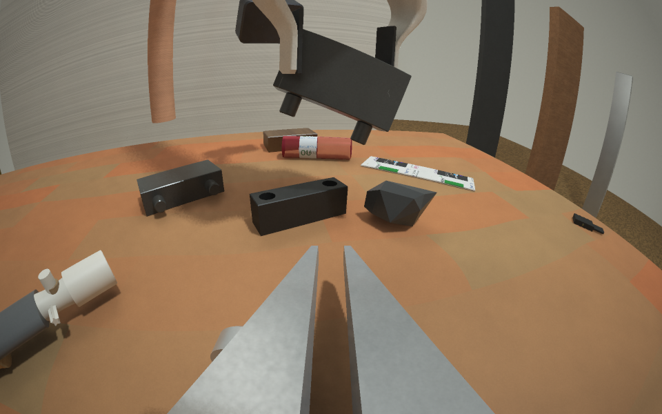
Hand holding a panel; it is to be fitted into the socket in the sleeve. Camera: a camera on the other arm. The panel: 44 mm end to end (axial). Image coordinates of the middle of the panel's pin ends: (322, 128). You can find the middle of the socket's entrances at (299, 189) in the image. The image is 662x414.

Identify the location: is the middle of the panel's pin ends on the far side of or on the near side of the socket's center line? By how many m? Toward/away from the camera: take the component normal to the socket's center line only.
Near side, 0.002 m

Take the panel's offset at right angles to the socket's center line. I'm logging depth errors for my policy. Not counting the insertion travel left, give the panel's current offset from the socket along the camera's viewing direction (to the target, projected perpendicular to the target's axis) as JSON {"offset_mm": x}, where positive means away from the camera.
{"offset_mm": -2}

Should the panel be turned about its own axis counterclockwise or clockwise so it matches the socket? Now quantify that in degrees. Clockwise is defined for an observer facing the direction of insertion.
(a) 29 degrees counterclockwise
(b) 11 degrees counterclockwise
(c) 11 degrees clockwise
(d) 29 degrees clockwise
a

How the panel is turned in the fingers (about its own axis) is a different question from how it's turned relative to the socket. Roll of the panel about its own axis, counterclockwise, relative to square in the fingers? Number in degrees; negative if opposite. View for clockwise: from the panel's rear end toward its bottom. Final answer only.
-29

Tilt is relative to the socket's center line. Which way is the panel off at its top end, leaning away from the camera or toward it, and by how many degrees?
Away from the camera, 11°

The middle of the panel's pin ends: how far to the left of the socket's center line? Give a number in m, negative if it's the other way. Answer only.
-0.012

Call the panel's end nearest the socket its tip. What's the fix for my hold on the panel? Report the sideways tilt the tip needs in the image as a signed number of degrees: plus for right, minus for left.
20°

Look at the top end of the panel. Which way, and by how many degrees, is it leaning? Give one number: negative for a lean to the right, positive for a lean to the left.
-20°
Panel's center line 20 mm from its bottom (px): (336, 93)
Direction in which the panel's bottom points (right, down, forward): [-0.37, 0.89, 0.25]
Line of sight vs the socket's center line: 65 degrees
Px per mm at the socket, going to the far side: 0.7
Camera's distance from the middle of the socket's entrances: 15.7 cm
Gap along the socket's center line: 0.036 m
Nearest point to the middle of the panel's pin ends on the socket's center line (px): (300, 127)
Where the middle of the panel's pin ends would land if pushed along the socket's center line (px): (320, 191)
